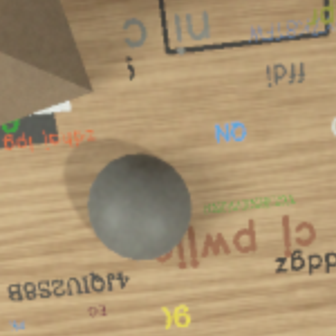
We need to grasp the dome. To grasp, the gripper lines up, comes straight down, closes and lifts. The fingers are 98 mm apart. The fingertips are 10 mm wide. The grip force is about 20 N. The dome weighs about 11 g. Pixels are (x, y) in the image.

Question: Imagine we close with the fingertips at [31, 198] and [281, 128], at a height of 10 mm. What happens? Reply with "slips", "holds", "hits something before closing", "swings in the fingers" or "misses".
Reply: slips
